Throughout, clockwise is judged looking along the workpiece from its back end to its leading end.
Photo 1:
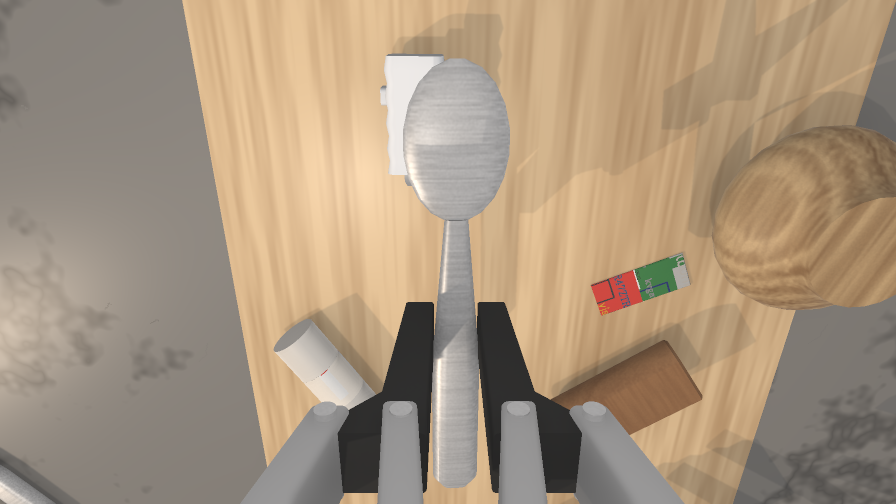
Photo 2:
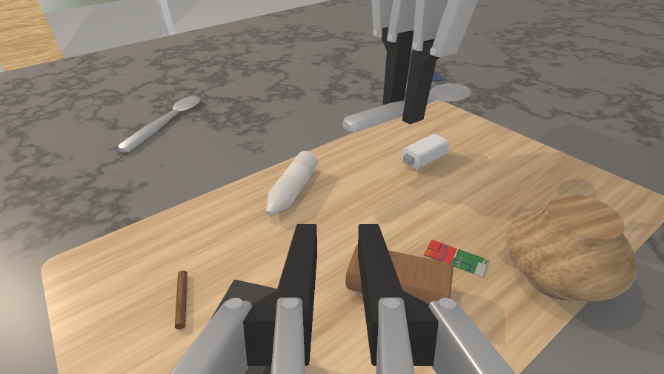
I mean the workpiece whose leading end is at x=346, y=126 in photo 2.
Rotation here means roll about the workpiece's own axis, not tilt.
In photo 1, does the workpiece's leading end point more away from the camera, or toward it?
Away
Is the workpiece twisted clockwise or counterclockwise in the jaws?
Counterclockwise
